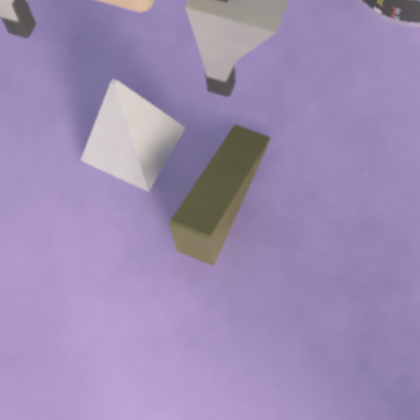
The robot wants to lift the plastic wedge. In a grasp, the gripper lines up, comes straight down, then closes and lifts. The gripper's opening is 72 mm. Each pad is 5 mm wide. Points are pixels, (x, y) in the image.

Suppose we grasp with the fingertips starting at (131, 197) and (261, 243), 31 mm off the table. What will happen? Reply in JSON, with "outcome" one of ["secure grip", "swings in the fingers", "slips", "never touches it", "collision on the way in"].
{"outcome": "secure grip"}
